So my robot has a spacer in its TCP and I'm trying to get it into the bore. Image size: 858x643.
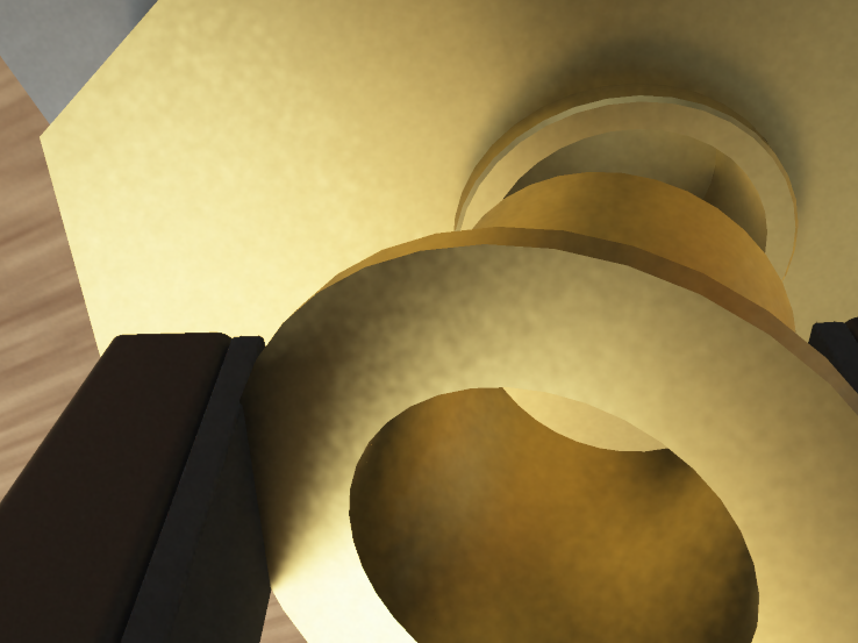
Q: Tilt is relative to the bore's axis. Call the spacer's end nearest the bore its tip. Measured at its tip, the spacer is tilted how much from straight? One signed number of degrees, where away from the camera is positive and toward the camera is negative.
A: +14°
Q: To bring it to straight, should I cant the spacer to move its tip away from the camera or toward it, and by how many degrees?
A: Tip toward the camera, 14°
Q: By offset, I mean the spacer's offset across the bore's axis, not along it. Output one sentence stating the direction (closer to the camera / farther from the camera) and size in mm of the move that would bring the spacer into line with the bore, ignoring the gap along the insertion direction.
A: Move it 5.1 mm farther from the camera.
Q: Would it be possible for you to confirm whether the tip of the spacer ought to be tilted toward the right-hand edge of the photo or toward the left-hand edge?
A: It ought to be tilted toward the left-hand edge.
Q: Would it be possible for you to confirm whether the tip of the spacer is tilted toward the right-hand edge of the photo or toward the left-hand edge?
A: It is tilted toward the right-hand edge.
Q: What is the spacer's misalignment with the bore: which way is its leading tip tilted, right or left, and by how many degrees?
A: Right, 15 degrees
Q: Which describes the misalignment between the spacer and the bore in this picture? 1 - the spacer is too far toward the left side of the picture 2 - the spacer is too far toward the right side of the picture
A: 1
